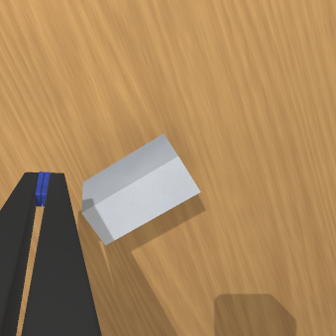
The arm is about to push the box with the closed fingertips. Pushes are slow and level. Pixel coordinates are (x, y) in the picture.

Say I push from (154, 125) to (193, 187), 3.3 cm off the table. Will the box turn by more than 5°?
Yes.
